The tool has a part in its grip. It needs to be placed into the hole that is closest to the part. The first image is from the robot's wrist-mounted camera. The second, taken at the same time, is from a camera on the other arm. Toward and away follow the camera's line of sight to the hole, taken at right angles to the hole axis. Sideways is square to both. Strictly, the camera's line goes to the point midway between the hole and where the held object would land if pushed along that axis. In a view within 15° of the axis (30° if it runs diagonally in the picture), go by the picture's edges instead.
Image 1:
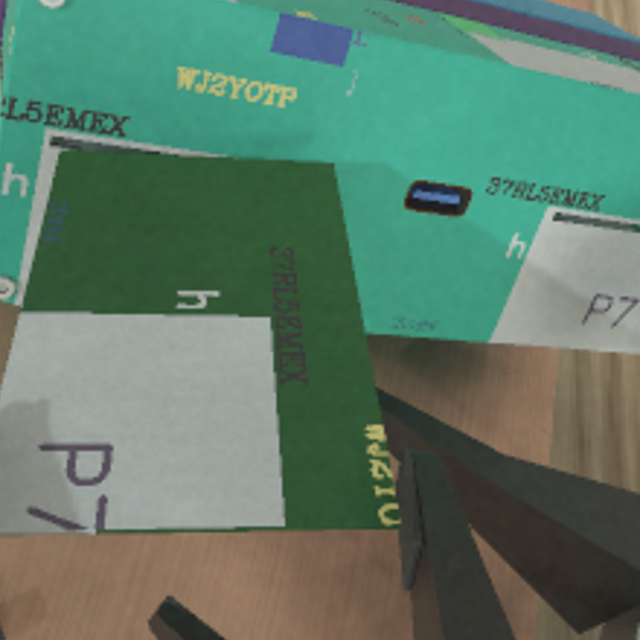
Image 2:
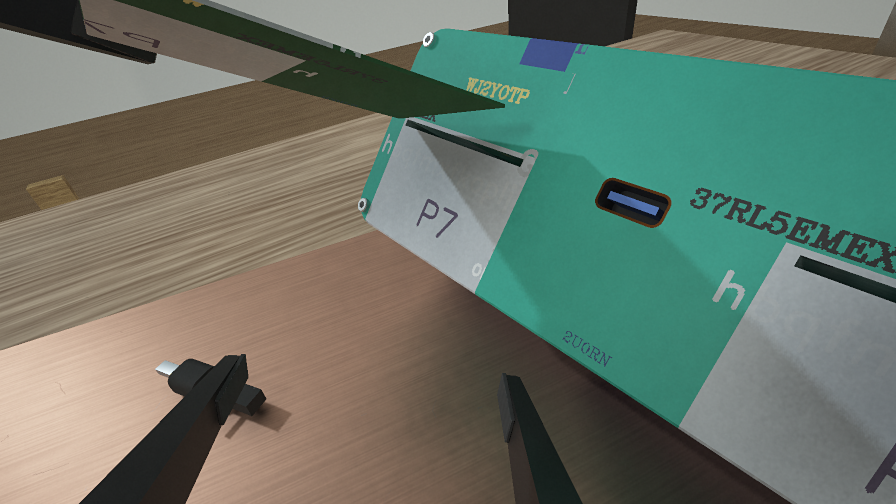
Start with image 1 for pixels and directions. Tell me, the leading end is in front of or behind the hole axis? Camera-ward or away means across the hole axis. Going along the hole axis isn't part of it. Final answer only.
In front
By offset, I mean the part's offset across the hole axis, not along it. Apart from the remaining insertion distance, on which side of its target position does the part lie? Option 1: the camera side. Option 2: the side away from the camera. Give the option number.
1
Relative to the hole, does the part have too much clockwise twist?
No.
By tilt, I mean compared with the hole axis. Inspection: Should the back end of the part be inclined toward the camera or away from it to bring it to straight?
The back end should be inclined 4° toward the camera.
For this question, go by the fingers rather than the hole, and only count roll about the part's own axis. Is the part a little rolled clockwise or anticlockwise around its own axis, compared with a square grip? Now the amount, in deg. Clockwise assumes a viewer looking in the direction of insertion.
Clockwise, 1 degree
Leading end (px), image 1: [200, 157]
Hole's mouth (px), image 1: [186, 161]
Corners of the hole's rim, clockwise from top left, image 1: [51, 135], [308, 174], [305, 183], [49, 146]
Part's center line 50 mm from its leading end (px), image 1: [196, 331]
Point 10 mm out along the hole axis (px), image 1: [194, 181]
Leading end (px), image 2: [444, 112]
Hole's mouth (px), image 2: [457, 140]
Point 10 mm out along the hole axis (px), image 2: [436, 128]
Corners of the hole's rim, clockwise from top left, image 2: [407, 119], [523, 159], [520, 167], [405, 125]
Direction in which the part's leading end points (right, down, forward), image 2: [0.80, 0.04, 0.60]
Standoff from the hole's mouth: 9.6 mm
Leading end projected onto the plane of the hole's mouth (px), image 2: [463, 124]
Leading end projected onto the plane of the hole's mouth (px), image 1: [192, 138]
